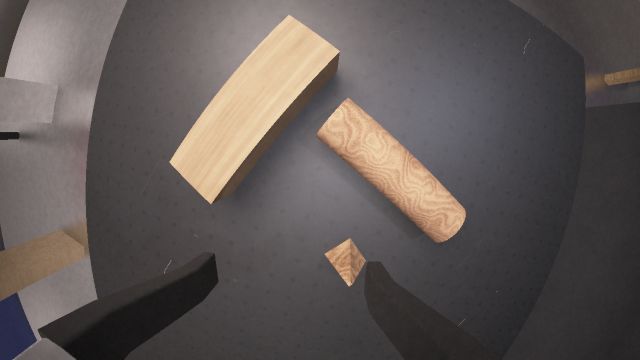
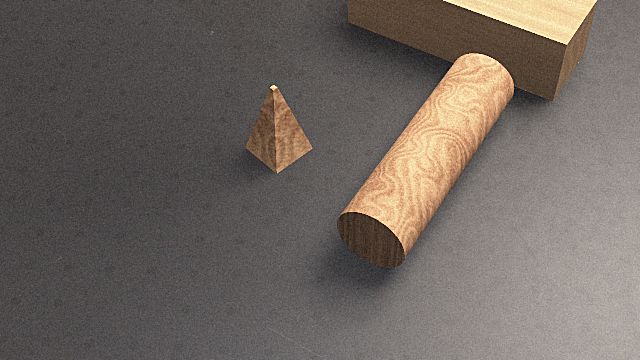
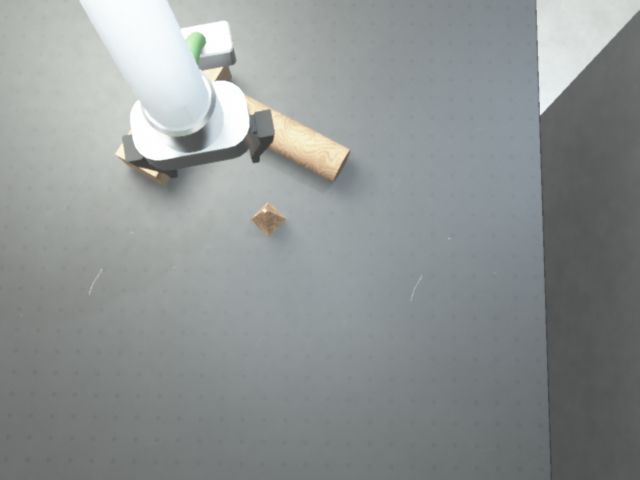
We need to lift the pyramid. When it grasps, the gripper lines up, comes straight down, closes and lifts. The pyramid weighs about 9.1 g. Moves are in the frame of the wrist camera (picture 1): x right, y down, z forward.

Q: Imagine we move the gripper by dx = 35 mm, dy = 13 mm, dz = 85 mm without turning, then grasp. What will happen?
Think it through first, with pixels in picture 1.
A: Open fingertips: [300, 249] and [388, 250]
Their height above the table: 31 mm
Way in: clear.
Between the pads: nothing. They close 3 mm to the side of it.
Answer: The fingers miss it, and close on air.
